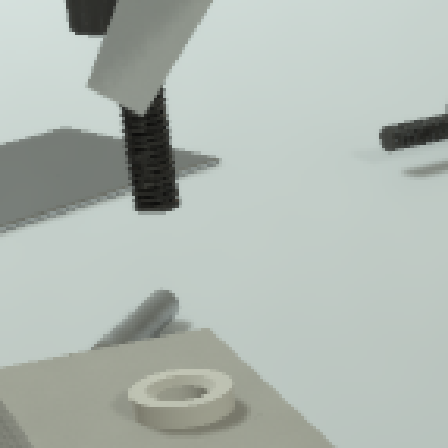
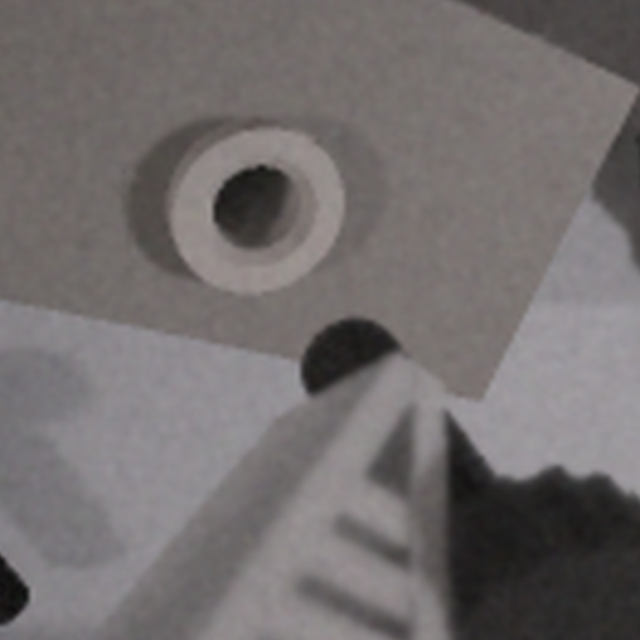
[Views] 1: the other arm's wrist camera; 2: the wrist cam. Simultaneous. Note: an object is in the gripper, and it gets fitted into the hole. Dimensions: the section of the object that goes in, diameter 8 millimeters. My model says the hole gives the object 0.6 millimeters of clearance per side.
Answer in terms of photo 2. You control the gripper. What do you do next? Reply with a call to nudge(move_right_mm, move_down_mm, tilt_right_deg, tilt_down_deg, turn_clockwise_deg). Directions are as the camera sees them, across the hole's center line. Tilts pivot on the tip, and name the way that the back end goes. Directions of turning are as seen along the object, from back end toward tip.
nudge(0.3, 0.0, -1, 0, 0)
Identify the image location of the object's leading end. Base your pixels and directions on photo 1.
[157, 207]
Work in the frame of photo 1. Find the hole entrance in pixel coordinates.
[180, 387]
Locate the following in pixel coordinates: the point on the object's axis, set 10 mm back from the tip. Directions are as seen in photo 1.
[148, 147]
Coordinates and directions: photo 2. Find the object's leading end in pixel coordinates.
[348, 361]
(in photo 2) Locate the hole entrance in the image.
[259, 213]
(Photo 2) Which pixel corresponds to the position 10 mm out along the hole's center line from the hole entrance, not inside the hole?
[282, 250]
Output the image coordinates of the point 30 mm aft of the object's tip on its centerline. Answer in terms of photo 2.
[514, 615]
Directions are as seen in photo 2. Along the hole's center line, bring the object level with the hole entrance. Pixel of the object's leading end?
[257, 214]
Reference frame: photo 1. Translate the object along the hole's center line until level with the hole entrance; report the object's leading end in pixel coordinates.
[182, 388]
